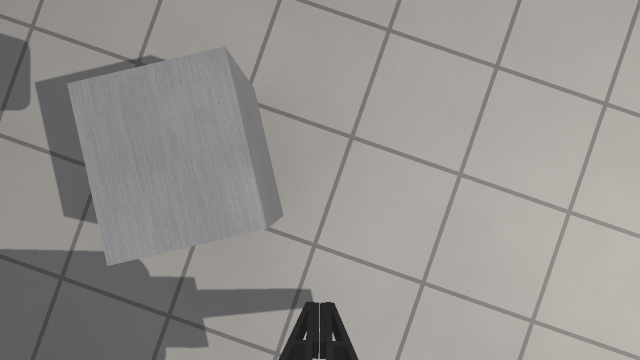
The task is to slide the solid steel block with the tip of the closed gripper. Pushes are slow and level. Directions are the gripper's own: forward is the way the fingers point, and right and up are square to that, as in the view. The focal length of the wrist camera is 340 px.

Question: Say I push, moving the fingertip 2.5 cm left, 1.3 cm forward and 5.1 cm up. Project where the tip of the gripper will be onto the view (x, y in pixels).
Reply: (255, 169)

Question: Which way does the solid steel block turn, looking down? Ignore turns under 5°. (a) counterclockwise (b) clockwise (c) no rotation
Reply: a

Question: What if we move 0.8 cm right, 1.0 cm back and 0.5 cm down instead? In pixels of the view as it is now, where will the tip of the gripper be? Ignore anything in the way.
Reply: (342, 341)

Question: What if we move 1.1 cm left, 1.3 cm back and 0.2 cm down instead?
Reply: (285, 336)
